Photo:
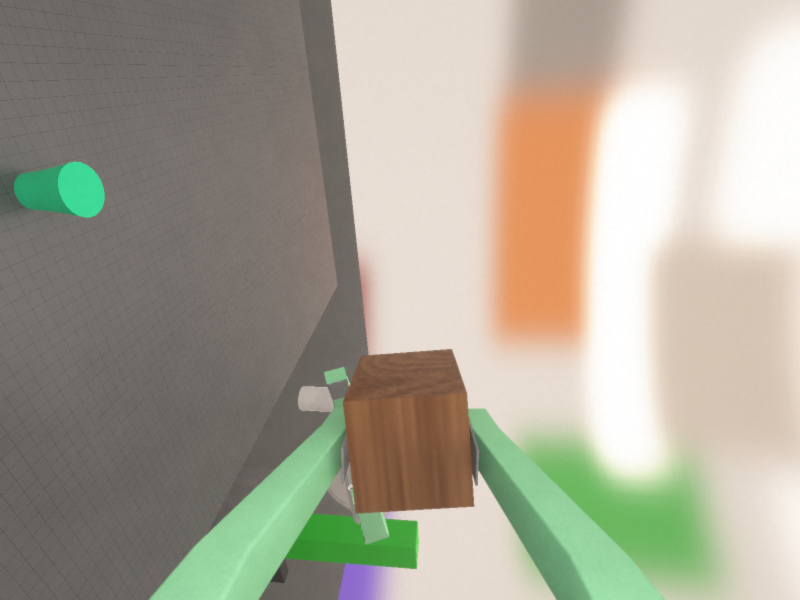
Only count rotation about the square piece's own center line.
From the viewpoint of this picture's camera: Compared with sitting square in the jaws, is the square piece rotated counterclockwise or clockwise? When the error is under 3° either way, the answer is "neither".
Counterclockwise
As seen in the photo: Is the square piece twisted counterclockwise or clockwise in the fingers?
Counterclockwise
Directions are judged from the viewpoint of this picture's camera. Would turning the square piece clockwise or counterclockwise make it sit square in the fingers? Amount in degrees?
Clockwise, 5°
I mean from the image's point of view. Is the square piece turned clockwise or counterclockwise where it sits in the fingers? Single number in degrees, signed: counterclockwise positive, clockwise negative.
5
